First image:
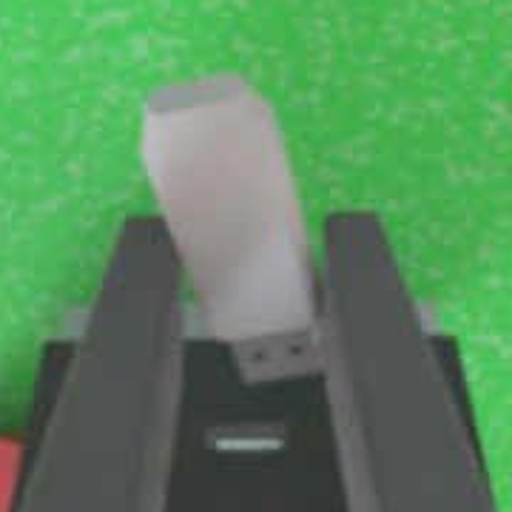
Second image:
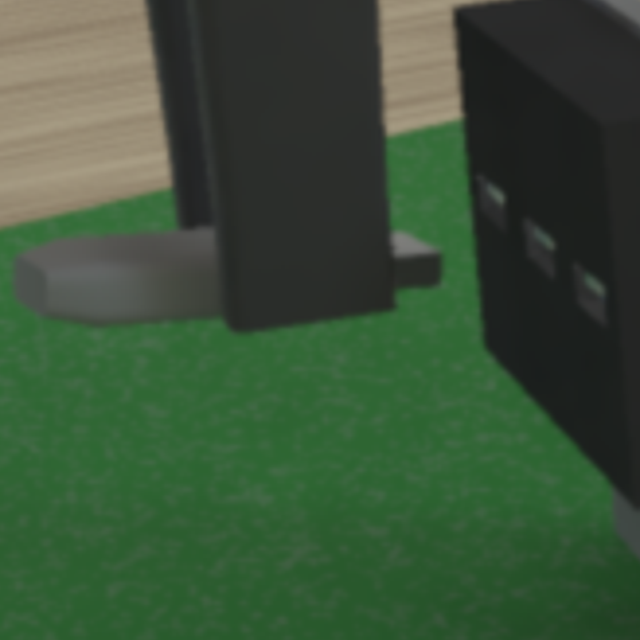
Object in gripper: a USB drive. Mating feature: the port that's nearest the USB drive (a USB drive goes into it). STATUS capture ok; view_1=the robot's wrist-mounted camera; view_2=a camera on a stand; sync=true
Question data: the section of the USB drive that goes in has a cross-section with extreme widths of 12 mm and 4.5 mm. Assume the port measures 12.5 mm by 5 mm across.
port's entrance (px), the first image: [248, 436]
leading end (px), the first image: [284, 366]
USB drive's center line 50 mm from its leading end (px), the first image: [199, 105]
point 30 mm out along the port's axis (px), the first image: [245, 283]
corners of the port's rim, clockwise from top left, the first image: [208, 425], [288, 423], [289, 447], [207, 448]
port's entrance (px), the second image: [539, 247]
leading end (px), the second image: [421, 258]
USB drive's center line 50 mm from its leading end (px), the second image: [44, 284]
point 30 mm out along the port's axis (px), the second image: [301, 283]
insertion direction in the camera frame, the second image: [0.98, -0.14, 0.11]
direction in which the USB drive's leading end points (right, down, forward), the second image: [0.94, -0.05, 0.34]
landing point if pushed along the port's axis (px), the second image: [528, 242]
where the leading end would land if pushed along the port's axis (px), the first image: [284, 431]
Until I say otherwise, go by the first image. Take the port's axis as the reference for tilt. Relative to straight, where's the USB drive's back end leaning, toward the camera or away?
It's leaning toward the camera.
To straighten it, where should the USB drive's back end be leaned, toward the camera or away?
It should be leaned away from the camera.
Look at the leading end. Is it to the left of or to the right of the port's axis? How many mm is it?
right, 5 mm
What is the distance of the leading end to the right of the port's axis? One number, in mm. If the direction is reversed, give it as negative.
5
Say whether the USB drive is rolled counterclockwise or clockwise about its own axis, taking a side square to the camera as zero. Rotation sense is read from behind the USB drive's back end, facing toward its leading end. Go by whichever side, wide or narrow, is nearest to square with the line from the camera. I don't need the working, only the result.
clockwise
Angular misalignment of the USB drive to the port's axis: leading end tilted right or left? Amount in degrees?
right, 12°
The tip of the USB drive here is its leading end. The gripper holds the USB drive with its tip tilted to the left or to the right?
The tip is tilted to the right.
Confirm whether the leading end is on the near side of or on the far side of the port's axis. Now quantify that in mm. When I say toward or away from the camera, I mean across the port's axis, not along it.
far side, 1 mm
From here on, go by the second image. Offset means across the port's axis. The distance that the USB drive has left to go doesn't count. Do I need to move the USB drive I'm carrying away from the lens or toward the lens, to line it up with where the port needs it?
I need to move it toward the lens.
